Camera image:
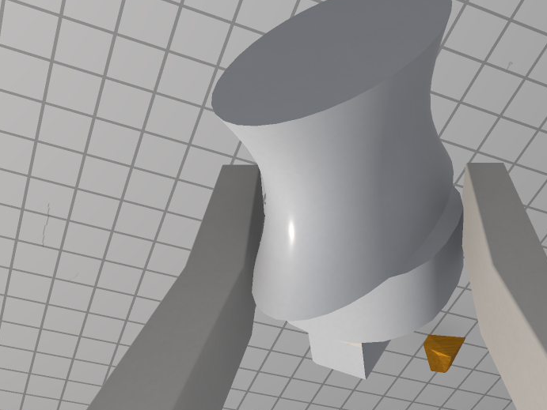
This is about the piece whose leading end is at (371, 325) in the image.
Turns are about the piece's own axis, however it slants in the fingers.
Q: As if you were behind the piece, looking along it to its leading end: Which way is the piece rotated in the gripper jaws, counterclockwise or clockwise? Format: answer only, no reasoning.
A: Clockwise

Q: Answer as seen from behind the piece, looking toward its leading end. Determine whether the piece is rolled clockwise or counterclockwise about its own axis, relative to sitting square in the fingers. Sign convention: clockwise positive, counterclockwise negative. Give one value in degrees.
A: +27

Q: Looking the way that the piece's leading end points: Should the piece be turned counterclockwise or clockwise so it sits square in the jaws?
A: Counterclockwise

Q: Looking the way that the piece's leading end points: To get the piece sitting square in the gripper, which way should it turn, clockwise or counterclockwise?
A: Counterclockwise

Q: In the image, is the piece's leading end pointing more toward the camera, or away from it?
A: Away
